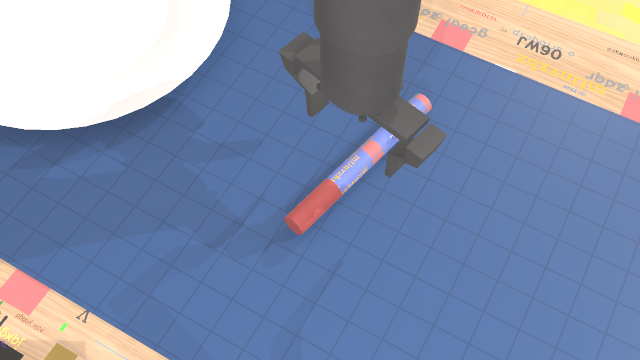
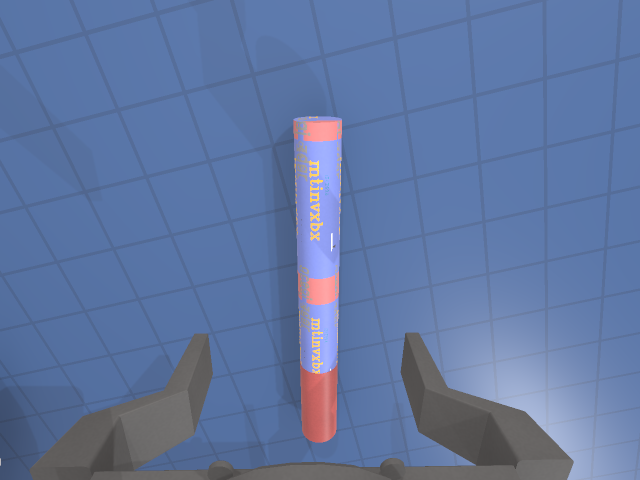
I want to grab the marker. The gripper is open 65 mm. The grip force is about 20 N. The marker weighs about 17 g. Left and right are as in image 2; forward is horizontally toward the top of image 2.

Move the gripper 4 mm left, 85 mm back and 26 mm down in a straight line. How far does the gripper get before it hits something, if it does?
All the way
